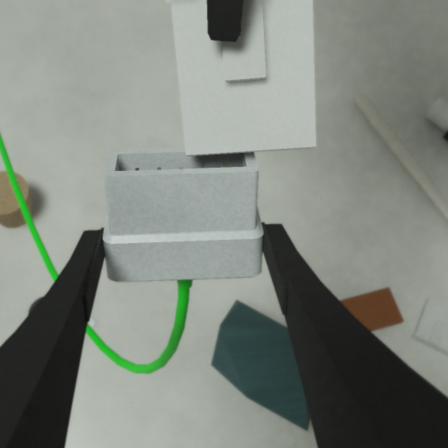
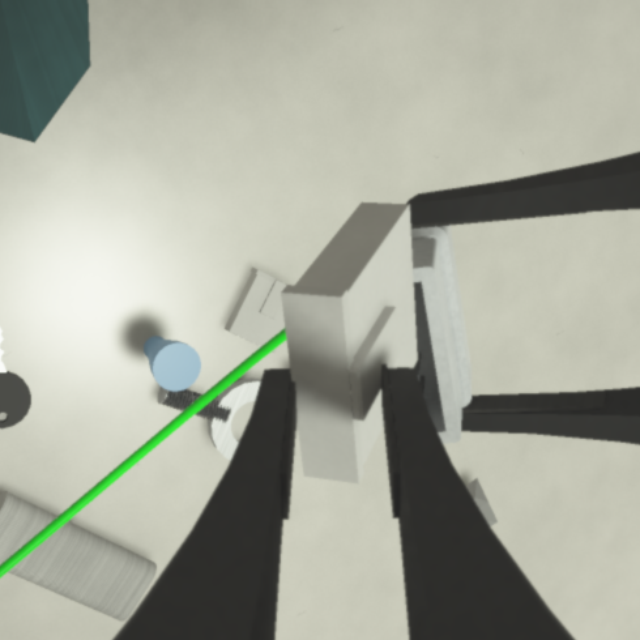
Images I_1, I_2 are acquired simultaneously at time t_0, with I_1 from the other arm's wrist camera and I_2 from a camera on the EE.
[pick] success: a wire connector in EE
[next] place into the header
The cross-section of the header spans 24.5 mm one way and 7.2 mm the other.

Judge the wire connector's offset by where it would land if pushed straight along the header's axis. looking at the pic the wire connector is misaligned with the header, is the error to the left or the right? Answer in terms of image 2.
to the left
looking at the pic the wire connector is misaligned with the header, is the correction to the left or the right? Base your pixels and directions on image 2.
to the right
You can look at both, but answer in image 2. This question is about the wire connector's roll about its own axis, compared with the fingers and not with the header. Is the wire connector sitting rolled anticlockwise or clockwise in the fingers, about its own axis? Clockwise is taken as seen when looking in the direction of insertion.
Anticlockwise
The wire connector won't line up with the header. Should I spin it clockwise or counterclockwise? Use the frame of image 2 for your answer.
Spin it 7° counterclockwise.
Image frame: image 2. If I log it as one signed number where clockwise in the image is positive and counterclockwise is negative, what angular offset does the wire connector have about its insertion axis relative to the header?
7°
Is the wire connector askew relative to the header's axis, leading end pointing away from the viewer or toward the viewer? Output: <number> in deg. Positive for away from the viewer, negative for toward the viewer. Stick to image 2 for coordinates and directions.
-8
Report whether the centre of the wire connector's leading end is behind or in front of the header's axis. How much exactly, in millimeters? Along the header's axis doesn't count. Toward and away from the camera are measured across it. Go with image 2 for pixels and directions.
In front, 12.5 mm
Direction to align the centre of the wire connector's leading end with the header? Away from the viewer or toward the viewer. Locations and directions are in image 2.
Away
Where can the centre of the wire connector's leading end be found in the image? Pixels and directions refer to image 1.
x=250, y=148
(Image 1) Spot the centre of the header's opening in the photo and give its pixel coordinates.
x=180, y=160
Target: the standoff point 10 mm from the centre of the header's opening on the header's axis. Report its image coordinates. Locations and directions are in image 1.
x=178, y=110
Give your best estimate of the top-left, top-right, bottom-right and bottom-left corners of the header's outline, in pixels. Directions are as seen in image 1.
x=117, y=154, x=242, y=149, x=246, y=166, x=114, y=171
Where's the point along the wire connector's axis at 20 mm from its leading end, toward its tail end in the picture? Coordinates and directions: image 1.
x=243, y=38
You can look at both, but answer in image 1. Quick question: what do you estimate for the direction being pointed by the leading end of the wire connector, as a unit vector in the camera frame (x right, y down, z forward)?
[0.09, 0.94, 0.34]
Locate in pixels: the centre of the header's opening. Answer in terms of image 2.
x=410, y=361
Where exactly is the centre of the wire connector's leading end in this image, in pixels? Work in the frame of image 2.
x=391, y=282
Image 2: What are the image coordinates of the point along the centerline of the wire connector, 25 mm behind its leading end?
x=333, y=373
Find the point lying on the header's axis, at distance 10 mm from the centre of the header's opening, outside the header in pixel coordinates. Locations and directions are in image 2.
x=405, y=392
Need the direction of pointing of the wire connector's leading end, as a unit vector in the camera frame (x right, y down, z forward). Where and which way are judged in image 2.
[0.32, -0.50, 0.80]
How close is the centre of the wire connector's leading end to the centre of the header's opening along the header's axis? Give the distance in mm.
1.8 mm
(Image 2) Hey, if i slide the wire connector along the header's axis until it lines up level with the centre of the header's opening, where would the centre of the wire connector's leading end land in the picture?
x=392, y=278
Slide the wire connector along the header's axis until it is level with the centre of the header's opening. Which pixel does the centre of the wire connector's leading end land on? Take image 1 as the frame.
x=250, y=156
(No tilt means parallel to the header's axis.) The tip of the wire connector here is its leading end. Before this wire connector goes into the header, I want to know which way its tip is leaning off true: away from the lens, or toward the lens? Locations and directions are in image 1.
Toward the lens
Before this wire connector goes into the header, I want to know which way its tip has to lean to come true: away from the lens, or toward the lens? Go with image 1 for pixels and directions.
Away from the lens
